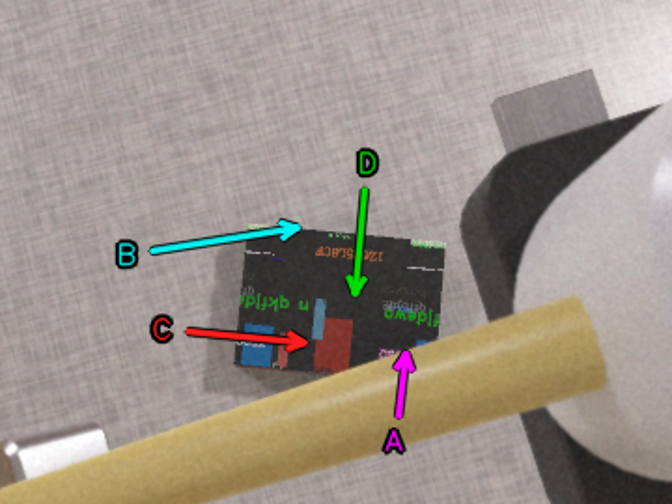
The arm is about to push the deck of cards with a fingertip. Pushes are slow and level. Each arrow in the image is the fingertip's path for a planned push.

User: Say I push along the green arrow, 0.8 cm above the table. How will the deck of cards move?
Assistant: It slides, and turns clockwise by about 5° (seen from above).
